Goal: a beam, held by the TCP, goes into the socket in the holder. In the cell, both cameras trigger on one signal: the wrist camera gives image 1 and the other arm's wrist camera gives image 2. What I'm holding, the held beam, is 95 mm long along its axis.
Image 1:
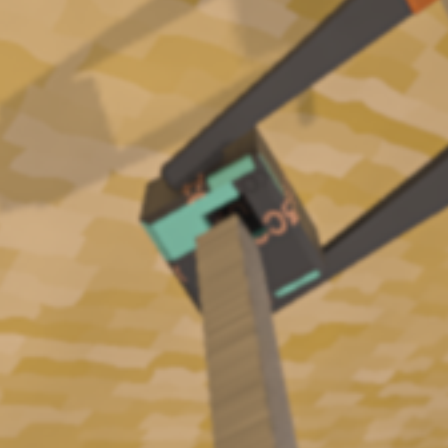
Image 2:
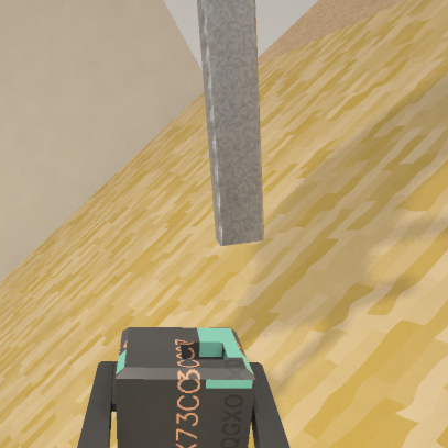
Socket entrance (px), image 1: (234, 224)
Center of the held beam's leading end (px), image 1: (227, 244)
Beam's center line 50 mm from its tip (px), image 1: (249, 398)
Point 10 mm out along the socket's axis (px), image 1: (235, 240)
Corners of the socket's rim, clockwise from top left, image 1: (200, 216), (243, 191), (268, 232), (225, 256)
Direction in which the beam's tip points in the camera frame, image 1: [-0.04, -0.45, 0.89]
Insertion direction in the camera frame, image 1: [0.02, -0.33, 0.94]
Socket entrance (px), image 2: (203, 350)
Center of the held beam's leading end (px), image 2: (239, 239)
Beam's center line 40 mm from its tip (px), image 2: (227, 33)
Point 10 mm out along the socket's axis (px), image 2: (205, 314)
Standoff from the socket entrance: 28.9 mm
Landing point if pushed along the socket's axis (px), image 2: (229, 353)
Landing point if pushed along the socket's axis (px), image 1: (226, 197)

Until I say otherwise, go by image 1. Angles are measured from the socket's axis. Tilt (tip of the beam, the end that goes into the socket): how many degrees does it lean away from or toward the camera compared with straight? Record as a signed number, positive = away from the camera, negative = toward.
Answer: -8°

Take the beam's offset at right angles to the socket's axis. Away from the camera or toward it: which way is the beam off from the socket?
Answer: toward

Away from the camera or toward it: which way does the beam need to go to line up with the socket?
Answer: away

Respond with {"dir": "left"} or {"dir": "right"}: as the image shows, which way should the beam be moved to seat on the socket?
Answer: {"dir": "right"}

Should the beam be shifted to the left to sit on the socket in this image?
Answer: No

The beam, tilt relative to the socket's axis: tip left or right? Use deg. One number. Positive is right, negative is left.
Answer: -3

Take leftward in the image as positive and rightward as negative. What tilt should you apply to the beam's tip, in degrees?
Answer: -3°

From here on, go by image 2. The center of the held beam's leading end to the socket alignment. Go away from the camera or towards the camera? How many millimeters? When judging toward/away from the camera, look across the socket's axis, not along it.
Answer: Away, 0.7 mm
